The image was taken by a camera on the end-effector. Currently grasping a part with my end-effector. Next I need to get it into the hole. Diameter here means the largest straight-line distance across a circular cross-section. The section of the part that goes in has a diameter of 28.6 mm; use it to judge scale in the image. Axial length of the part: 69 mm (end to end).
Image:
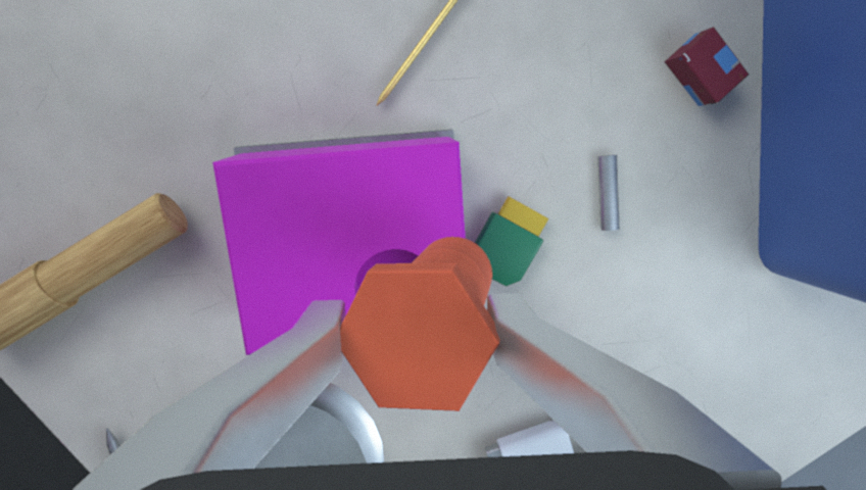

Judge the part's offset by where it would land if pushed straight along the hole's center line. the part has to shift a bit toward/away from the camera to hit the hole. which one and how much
away, 8 mm
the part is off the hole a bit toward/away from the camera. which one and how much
toward, 8 mm
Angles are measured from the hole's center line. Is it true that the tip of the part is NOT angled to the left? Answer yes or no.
yes
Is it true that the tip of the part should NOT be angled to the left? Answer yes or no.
no
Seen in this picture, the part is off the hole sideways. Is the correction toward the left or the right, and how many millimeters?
Toward the left, 24 mm
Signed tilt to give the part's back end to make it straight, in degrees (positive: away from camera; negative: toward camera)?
+5°
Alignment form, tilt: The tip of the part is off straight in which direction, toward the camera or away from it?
The tip is off straight by 5° away from the camera.
